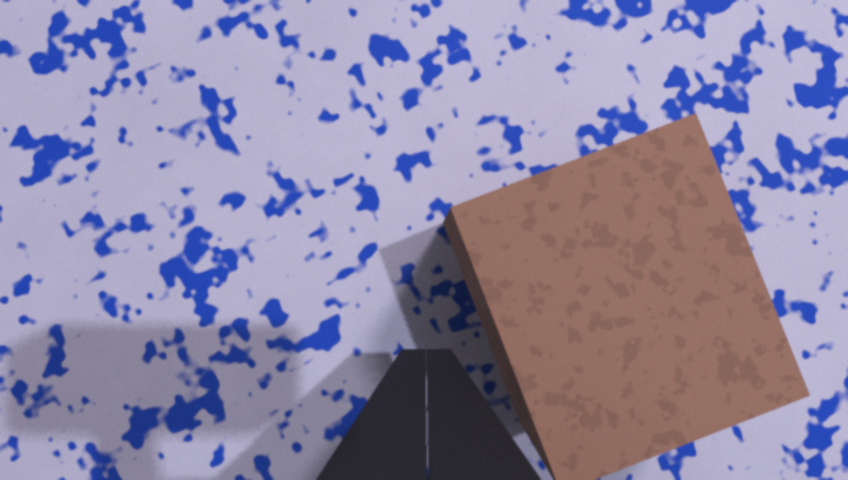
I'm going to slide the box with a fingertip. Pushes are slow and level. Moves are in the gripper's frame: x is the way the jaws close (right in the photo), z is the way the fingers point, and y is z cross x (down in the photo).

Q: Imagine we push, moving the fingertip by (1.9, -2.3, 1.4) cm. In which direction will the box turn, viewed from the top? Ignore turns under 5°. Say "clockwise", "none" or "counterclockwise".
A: clockwise

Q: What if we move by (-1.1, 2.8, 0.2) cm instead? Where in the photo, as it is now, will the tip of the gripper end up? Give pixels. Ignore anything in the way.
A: (384, 444)

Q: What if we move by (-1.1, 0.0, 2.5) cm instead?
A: (384, 299)

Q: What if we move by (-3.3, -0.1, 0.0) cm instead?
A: (278, 364)

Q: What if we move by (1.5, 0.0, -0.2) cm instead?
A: (493, 371)

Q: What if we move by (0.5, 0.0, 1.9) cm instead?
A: (446, 312)
